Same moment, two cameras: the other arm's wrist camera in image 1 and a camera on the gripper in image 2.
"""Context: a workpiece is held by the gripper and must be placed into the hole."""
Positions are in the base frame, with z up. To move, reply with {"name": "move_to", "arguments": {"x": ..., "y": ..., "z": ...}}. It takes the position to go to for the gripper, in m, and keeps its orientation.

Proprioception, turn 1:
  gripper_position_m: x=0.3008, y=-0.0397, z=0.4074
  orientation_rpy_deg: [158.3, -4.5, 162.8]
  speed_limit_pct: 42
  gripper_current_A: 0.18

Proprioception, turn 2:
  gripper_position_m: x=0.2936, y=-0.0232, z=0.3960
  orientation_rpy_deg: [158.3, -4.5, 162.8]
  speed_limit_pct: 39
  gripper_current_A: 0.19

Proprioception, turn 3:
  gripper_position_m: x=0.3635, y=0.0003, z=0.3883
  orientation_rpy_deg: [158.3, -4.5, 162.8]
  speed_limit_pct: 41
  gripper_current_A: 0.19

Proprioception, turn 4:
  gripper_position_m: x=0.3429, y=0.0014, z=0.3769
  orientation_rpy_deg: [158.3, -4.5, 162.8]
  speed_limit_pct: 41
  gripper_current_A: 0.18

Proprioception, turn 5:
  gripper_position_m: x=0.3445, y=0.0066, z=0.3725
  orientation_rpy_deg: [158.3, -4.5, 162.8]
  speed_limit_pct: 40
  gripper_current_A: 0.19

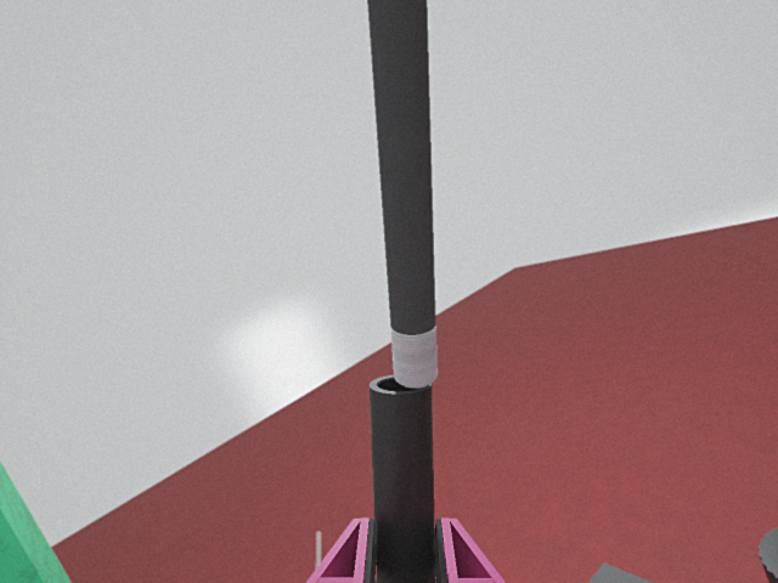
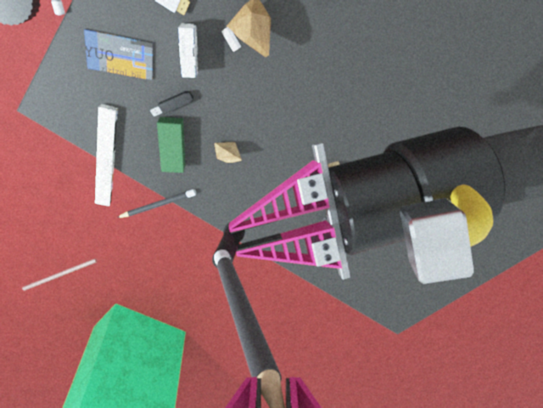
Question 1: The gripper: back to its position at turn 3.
{"name": "move_to", "arguments": {"x": 0.3635, "y": 0.0003, "z": 0.3883}}
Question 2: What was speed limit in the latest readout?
40%
